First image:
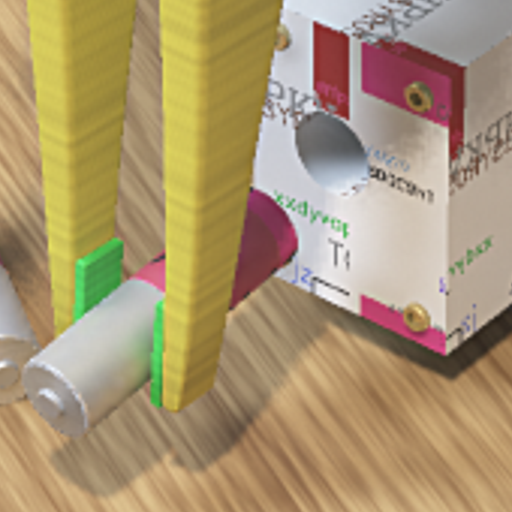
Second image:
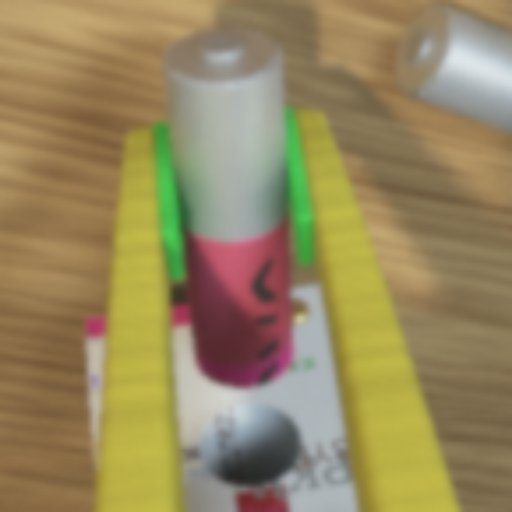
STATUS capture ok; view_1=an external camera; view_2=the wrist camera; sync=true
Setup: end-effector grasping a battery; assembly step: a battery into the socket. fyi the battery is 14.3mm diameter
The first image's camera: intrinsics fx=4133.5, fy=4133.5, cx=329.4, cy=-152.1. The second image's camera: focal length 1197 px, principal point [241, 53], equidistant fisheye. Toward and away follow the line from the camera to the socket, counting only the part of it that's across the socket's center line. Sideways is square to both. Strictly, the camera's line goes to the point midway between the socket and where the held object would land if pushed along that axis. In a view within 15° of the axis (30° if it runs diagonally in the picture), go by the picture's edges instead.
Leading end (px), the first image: [266, 222]
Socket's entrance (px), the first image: [332, 154]
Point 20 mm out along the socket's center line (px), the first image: [254, 209]
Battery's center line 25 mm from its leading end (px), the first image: [162, 309]
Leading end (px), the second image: [244, 355]
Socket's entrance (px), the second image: [250, 444]
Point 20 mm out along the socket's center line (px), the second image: [240, 367]
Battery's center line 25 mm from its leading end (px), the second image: [234, 219]
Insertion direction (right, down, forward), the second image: [0.07, 0.78, 0.62]
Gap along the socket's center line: 16.0 mm
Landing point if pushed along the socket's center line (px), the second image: [251, 417]
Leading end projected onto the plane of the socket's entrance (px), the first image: [327, 178]
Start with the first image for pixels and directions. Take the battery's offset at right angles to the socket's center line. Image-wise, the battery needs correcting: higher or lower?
Higher
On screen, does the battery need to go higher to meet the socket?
Yes
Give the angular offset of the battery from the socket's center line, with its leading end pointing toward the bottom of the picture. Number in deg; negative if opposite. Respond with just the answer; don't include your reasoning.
-4
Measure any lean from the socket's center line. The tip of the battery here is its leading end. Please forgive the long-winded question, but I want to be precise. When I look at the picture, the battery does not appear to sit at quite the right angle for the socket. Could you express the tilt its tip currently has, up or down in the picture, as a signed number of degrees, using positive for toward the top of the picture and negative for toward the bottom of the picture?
+4°
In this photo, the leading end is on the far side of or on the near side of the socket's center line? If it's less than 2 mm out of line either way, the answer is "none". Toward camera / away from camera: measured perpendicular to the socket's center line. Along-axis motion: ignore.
Far side
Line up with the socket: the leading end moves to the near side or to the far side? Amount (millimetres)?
4.3 mm to the near side
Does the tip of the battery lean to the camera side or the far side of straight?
It leans to the camera side, by 7°.
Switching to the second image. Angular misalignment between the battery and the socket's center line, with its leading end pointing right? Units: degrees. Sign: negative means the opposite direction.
-2
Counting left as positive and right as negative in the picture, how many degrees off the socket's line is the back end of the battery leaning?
-2°
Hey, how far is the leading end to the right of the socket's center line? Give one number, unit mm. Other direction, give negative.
0.7
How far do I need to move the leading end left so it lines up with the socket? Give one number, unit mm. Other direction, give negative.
0.7
